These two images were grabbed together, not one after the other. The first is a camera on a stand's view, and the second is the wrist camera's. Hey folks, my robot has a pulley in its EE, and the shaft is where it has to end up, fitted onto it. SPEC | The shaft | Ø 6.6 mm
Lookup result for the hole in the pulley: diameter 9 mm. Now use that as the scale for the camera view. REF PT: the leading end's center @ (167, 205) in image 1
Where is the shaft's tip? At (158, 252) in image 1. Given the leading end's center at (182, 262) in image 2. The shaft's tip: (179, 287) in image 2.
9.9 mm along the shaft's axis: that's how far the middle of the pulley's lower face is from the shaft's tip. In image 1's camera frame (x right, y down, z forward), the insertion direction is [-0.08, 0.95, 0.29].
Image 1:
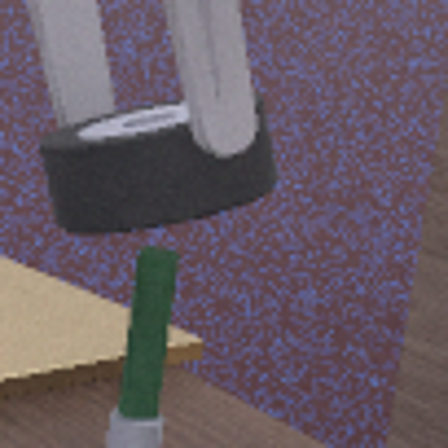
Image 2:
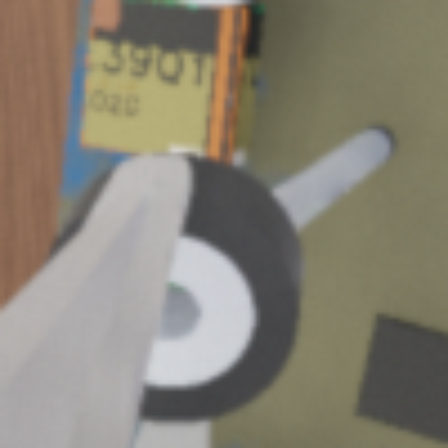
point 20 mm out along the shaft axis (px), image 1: (174, 131)
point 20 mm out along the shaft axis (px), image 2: (125, 326)
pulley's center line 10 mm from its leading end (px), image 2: (171, 297)
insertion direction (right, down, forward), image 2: [0.28, -0.11, 0.96]
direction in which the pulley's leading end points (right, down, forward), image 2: [0.05, -0.33, 0.94]
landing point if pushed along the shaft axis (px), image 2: (206, 245)
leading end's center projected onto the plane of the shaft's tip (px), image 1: (159, 266)

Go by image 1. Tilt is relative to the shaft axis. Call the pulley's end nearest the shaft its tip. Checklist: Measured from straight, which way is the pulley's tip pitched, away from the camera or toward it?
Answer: The tip is pitched 3° toward the camera.

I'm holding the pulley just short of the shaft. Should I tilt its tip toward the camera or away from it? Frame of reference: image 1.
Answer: Away from the camera.

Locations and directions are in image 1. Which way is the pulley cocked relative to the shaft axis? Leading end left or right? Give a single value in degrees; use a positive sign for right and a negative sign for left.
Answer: 18

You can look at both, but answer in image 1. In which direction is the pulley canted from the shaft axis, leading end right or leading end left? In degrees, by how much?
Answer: right, 18 degrees

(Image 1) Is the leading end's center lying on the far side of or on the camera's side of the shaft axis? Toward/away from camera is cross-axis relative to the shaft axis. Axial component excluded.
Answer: camera's side

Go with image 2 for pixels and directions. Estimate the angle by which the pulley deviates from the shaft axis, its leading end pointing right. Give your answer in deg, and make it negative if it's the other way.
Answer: -13

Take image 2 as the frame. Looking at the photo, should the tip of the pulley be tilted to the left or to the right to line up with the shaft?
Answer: To the right.
